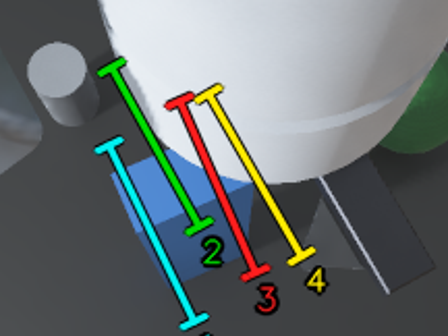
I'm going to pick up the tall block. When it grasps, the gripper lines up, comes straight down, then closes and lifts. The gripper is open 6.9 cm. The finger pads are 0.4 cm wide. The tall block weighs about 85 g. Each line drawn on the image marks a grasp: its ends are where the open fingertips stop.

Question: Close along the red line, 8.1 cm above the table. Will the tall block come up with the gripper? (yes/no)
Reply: yes
